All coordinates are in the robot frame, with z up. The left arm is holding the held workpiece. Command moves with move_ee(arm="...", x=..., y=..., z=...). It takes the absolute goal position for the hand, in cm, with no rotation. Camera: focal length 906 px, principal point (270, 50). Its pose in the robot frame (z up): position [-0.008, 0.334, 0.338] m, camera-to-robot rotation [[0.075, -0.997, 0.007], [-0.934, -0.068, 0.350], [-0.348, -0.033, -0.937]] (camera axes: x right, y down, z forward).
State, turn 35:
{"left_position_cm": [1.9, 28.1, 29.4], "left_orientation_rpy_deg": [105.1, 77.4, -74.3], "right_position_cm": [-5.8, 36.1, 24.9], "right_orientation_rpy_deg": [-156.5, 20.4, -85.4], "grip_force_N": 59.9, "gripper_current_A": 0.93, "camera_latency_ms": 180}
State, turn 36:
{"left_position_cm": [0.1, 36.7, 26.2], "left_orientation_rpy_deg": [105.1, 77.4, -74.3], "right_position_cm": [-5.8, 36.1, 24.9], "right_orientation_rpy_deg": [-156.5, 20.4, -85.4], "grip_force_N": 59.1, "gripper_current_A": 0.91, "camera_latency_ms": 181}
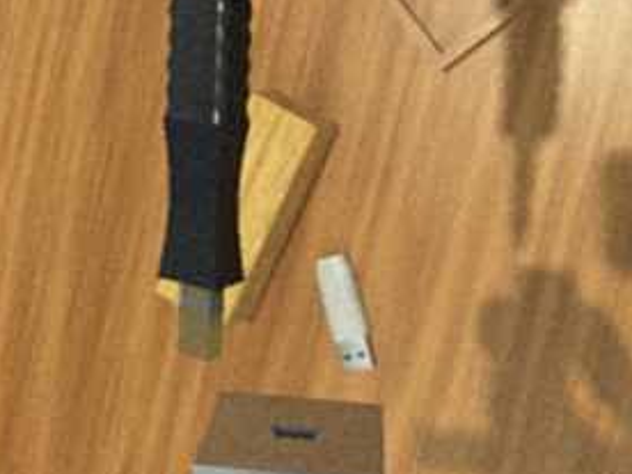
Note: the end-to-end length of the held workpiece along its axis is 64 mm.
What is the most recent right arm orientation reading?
[-156.5, 20.4, -85.4]

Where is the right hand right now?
[-5.8, 36.1, 24.9]

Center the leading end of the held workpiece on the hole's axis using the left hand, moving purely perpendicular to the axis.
move_ee(arm="left", x=0.1, y=35.8, z=26.0)

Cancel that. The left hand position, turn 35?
[1.9, 28.1, 29.4]
